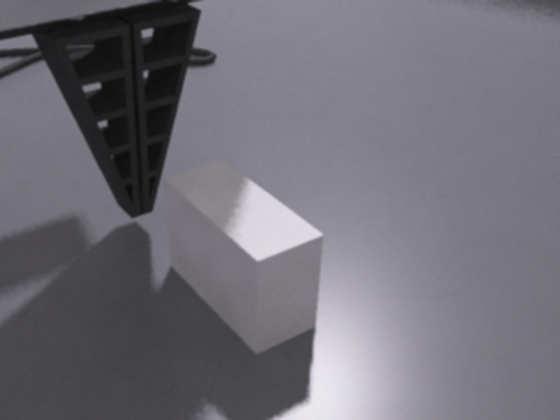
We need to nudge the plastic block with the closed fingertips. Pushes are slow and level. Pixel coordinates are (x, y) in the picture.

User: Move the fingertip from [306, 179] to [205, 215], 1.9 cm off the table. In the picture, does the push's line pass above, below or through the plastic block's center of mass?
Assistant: Above it

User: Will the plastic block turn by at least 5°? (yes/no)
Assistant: yes
